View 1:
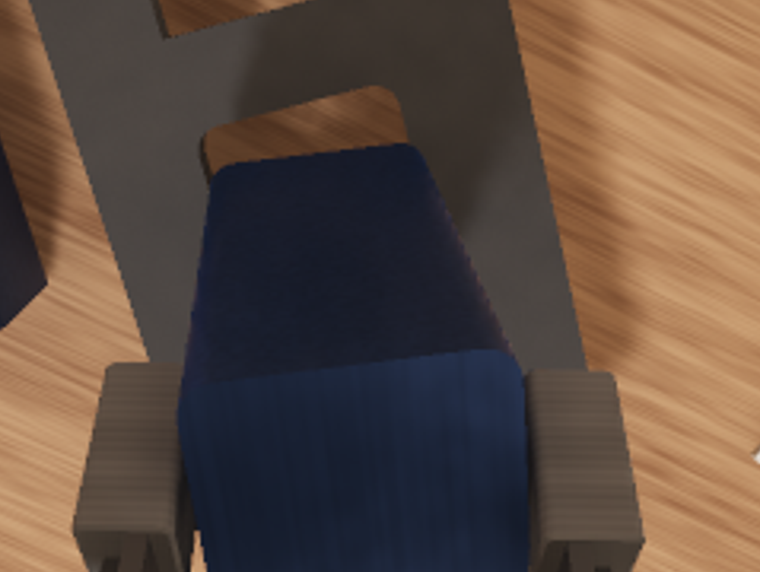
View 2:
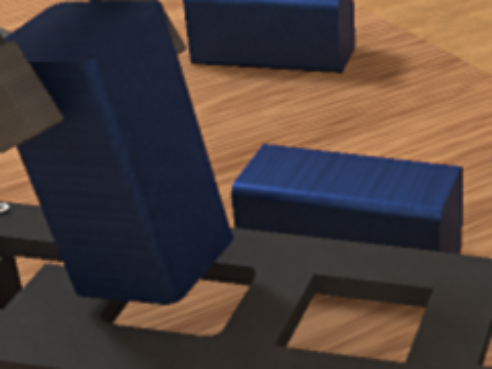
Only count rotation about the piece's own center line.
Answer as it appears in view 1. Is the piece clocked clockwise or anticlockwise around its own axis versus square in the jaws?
anticlockwise
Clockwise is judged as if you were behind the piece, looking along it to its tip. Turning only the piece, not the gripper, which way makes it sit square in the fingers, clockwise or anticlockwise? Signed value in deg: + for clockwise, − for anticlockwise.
6
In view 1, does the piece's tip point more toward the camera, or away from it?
away
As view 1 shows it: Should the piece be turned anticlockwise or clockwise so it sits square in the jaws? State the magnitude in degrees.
6° clockwise
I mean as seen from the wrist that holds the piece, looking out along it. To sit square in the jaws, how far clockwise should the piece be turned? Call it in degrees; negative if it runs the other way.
6
